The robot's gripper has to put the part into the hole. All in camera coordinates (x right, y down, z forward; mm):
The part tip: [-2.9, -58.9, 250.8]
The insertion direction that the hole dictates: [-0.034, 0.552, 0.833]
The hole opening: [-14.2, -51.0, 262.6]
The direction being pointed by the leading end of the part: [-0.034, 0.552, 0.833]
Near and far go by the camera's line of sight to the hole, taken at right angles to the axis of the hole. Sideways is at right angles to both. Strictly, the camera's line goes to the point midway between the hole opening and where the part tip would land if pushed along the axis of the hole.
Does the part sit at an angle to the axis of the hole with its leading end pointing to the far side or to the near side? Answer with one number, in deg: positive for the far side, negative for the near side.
0

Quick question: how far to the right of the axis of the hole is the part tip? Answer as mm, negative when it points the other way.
11

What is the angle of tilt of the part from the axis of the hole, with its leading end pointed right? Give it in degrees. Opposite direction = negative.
0
